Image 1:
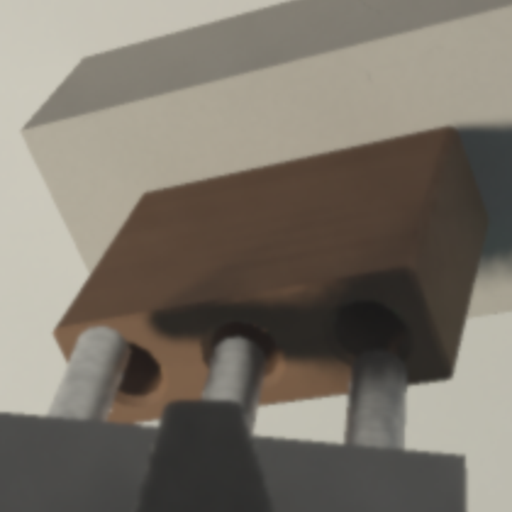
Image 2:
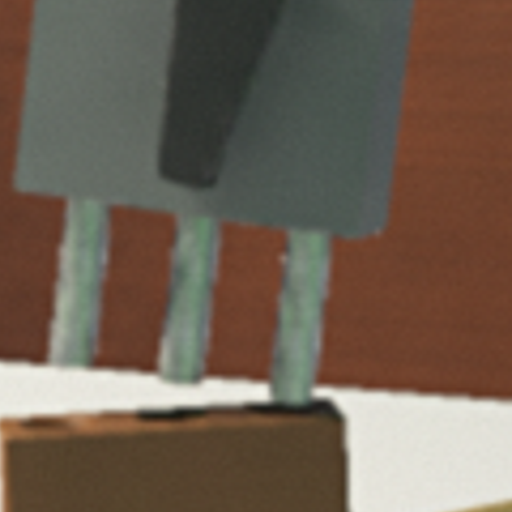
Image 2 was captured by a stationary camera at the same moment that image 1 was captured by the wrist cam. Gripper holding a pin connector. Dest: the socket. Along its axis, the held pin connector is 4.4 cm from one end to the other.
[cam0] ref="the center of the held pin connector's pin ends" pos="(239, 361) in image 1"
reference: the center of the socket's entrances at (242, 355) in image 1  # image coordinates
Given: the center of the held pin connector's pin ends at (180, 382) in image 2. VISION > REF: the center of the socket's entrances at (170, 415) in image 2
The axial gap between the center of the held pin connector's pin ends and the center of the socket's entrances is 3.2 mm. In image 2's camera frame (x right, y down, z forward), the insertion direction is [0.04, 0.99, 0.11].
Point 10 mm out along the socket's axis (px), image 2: (167, 321)
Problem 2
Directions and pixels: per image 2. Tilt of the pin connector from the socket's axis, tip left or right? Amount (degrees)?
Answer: Left, 9°
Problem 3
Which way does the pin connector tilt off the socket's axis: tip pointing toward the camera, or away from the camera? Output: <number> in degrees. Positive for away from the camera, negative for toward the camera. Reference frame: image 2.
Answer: -1
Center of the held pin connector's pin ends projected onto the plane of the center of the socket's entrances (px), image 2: (181, 412)
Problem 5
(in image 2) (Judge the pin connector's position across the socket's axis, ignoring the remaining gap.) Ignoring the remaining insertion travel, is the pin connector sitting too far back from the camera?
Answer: Yes.
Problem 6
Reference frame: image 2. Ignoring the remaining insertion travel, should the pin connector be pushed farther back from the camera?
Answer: No.
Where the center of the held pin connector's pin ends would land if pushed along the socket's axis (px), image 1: (248, 339)
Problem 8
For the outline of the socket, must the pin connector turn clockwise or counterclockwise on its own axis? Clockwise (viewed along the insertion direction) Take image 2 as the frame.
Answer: Counterclockwise
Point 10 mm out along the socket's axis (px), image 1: (210, 427)
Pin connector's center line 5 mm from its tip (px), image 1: (231, 394)
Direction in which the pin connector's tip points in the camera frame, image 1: [0.16, -0.44, 0.89]
